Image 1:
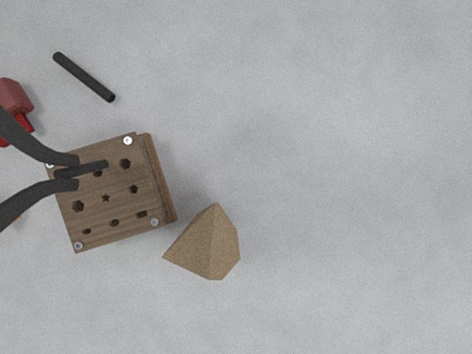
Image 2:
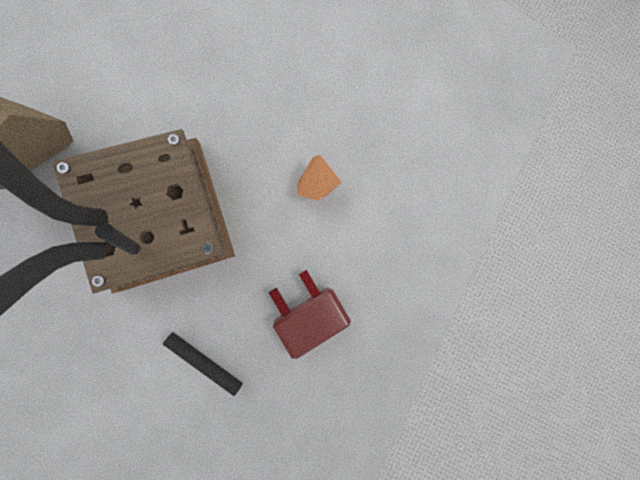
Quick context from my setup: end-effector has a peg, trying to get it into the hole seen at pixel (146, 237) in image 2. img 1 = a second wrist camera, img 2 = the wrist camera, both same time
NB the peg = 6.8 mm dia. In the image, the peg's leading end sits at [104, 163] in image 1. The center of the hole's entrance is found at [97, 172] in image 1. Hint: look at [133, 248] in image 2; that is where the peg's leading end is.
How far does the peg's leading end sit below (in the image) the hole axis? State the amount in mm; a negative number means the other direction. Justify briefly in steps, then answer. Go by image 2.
Leading end at [133, 248], hole at [146, 237]
Gap along the axis ≈ 0.8 mm
Pushed straight in, it lands at [134, 248]
Its miss has a component of 11.9 px down in the image
Scale that way ≈ 1.86 px/mm
Offset = 11.9 / 1.86 = 6.4 mm
=> 6.4
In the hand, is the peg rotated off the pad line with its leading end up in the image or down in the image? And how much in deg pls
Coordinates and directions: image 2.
down, 13 deg
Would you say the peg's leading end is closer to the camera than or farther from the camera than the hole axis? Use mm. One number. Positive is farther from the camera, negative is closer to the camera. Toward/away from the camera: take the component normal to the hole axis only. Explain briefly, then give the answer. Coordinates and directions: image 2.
Image 2: leading end at [133, 248], hole at [146, 237]
Image 1: leading end at [104, 163], hole at [97, 172]
Let g be the gap along the axis, d the offset away from image 2's camera, and s the offset downward in image 2
s ≈ 6.4 mm
In image 2 it looks 5.4 mm out along the axis: 0.4 g + 0.92 d - 0.04 s = 5.4
In image 1 it looks -5.0 mm out along the axis: 0.5 g - 0.86 d - 0.07 s = -5.0
Solving: g = 0.8 mm, d = 5.8 mm
=> 5.8
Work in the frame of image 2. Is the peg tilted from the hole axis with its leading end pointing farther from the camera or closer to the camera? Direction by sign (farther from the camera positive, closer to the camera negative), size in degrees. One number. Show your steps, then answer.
Leading end at [133, 248]
30 mm back along its center line: [111, 235]
If it were straight, that would be at [99, 248]
The difference has a component of 10.2 px closer to the camera
At about 2.45 px/mm, that's 10.2 / 2.45 = 4.2 mm
Its tail end leans asin(4.2 / 30) = 8° that way, so its leading end points farther from the camera
=> 8
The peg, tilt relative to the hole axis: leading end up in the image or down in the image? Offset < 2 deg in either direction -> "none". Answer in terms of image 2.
down
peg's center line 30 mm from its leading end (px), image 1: [70, 172]
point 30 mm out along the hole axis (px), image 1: [67, 172]
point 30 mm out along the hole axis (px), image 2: [115, 234]
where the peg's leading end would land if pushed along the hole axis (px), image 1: [105, 163]
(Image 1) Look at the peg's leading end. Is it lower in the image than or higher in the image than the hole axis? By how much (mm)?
higher, 6.1 mm
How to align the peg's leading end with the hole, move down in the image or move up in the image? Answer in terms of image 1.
down
